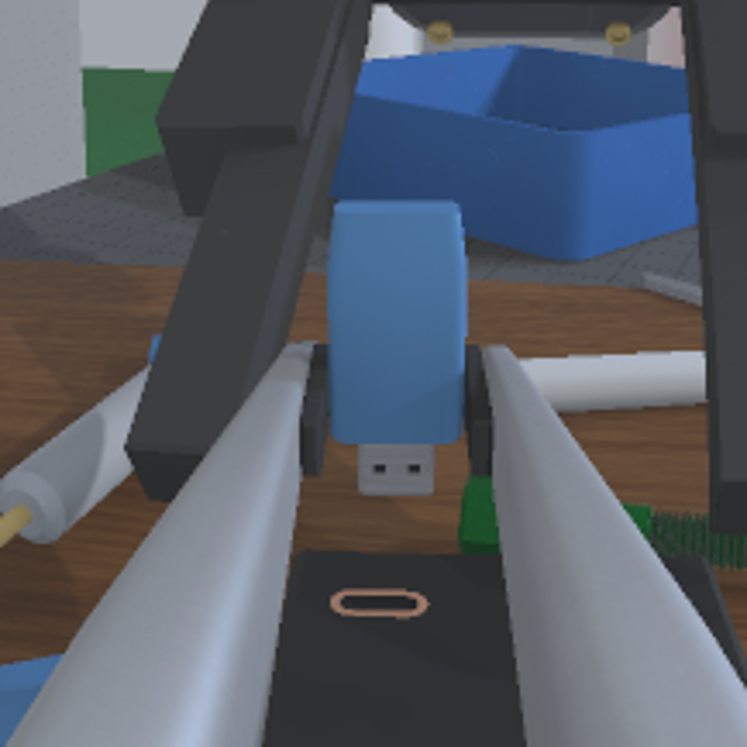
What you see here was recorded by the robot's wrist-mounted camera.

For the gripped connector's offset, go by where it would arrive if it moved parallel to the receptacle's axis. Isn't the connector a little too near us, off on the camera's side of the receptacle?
No
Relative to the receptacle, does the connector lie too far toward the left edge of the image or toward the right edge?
It lies too far toward the right edge.
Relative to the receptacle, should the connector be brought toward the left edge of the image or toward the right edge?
It should be brought toward the left edge.
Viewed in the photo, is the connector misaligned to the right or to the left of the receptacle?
Right
